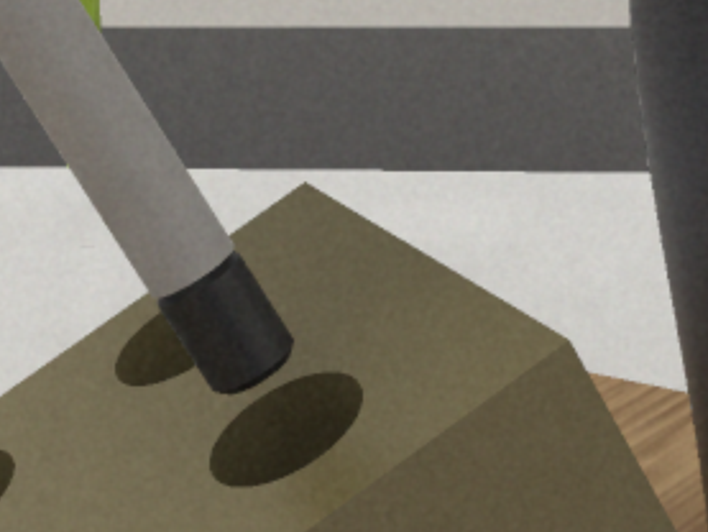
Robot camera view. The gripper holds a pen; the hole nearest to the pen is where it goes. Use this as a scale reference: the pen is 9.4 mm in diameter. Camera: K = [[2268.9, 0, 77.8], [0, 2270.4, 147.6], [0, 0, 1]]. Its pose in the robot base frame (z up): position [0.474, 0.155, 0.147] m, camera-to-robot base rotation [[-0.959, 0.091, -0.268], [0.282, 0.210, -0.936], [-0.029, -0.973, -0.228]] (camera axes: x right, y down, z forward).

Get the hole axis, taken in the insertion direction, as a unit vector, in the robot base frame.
[-0.50, 0.00, -0.87]
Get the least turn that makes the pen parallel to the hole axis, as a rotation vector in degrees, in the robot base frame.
[-10, 1, 6]
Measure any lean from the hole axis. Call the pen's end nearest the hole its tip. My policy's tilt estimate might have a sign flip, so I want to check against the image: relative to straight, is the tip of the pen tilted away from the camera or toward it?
The tip is tilted toward the camera.
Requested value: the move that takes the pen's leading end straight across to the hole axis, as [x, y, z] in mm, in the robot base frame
[0.5, -0.6, -0.3]
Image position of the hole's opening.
[285, 428]
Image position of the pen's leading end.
[257, 372]
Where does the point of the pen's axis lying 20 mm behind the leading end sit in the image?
[148, 201]
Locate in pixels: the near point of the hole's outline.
[307, 464]
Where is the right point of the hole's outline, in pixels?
[359, 382]
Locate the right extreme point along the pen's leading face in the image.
[290, 352]
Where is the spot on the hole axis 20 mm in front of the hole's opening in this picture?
[186, 269]
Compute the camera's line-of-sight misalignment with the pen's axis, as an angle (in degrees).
75
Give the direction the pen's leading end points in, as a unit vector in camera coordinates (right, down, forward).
[0.53, 0.83, 0.14]
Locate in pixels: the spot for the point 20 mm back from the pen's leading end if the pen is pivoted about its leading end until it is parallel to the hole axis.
[156, 210]
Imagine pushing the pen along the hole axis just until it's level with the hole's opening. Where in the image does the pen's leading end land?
[291, 427]
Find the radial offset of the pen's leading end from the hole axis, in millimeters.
0.8
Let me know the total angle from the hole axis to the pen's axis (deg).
11
